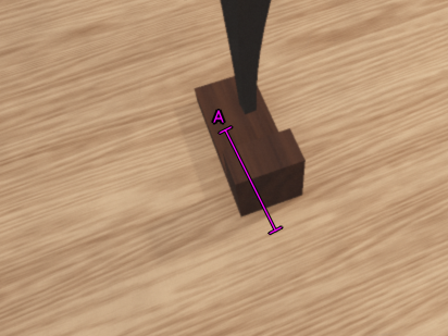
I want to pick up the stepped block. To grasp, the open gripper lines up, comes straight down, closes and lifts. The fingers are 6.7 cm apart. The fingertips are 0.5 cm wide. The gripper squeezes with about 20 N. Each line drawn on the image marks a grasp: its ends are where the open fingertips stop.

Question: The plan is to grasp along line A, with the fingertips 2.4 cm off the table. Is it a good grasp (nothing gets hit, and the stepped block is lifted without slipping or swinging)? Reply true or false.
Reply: true
